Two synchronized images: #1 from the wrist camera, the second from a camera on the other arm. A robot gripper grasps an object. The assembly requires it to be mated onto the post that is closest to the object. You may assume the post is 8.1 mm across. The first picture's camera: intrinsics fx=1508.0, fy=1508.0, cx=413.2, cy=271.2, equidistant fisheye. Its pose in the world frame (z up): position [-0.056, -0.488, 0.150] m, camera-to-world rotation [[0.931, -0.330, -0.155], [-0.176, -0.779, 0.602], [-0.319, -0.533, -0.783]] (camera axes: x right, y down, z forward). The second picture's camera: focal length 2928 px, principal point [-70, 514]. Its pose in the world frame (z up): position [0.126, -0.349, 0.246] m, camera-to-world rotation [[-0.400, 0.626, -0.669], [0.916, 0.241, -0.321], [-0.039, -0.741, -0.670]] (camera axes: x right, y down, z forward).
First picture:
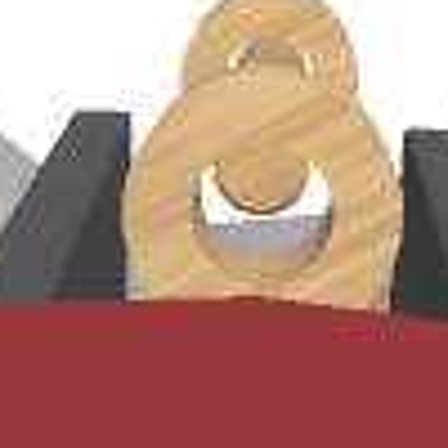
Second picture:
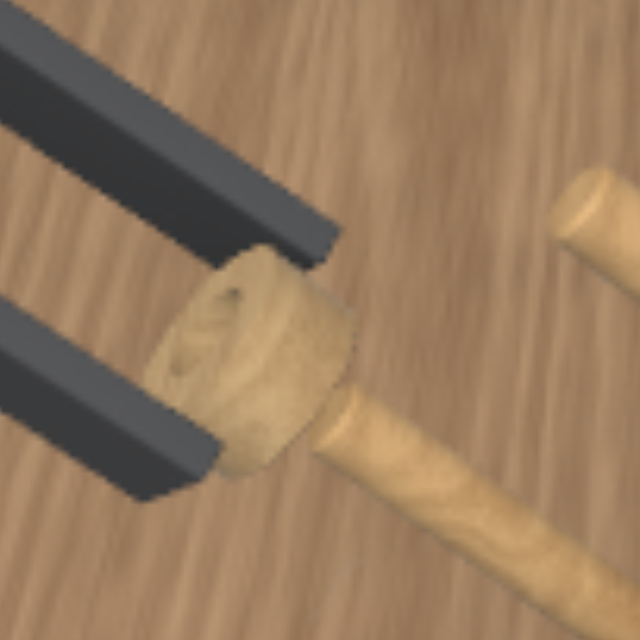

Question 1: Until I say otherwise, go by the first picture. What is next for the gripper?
Tilt the object's tail end 3.3 degrees toward the bottom of the picture, pivoting on its leading end. Shift the object 0.8 mm toward the top of the picture. Then push it straight on.
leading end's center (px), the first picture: [265, 190]
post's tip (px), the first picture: [261, 169]
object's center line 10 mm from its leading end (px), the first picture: [262, 213]
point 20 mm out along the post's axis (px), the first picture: [255, 229]
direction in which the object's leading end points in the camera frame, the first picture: [-0.08, -0.22, 0.97]
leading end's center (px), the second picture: [287, 394]
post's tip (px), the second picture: [329, 414]
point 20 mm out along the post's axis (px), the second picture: [164, 298]
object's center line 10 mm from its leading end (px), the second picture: [208, 335]
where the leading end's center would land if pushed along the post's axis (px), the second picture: [323, 419]
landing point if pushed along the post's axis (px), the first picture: [266, 179]
